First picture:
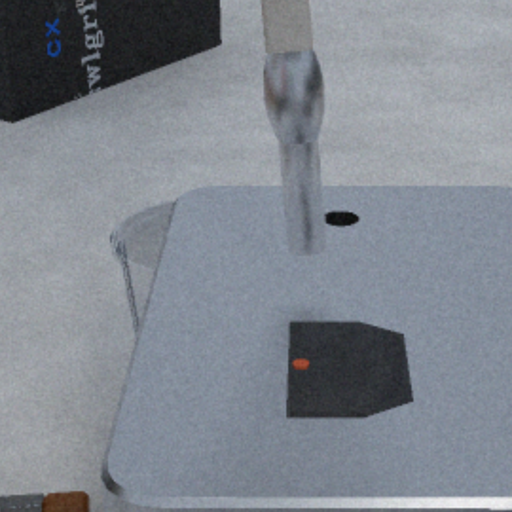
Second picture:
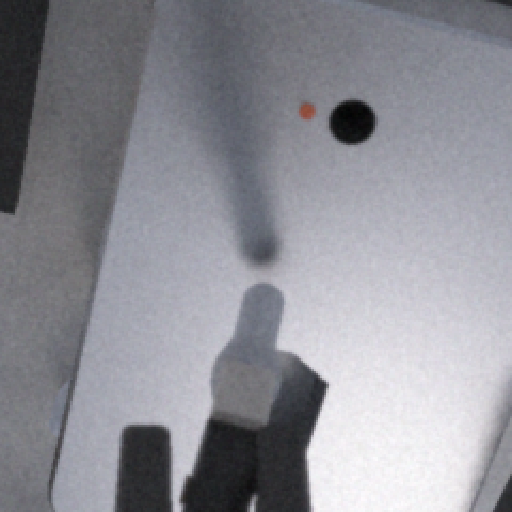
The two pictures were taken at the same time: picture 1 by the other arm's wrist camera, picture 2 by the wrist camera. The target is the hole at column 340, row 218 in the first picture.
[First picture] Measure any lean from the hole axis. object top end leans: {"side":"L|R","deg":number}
{"side":"L","deg":5}
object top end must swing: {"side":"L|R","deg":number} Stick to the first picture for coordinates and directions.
{"side":"R","deg":5}
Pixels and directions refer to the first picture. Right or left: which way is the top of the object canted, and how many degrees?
Left, 5 degrees
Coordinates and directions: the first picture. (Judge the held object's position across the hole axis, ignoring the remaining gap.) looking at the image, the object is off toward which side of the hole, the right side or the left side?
the left side
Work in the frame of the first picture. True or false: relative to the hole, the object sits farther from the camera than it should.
False
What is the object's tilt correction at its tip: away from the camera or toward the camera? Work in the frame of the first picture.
The tip needs 2° away from the camera.
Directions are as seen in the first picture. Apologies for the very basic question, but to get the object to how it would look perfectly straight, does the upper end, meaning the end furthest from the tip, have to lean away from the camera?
No
